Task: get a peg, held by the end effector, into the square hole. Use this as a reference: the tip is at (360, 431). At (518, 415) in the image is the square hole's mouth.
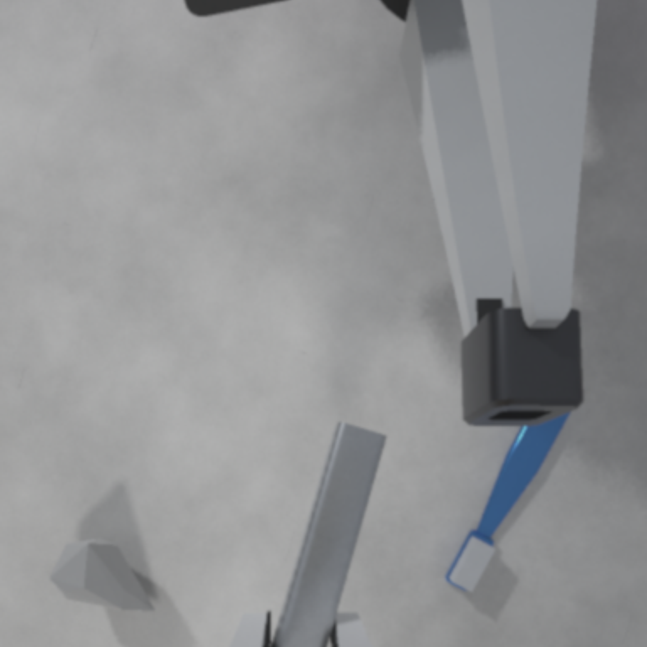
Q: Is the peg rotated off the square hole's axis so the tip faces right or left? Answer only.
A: right

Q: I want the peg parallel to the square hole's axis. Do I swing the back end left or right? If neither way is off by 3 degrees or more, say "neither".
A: right

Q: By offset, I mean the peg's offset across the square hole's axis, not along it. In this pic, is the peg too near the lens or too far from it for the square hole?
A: Too near

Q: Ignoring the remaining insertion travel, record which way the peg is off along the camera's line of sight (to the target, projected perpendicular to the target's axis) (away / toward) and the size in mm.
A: Toward, 10.4 mm
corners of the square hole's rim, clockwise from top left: (484, 420), (502, 410), (555, 410), (533, 420)
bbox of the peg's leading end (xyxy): [333, 420, 388, 441]
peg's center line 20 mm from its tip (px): (333, 525)
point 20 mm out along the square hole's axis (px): (521, 510)
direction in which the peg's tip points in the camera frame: [0.28, -0.96, 0.07]
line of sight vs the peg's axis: 81 degrees
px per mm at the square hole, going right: 5.0
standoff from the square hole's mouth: 0.40 cm
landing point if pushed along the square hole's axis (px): (359, 412)
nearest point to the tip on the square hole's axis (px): (519, 434)
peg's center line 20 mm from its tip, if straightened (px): (360, 529)
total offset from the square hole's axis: 3.40 cm
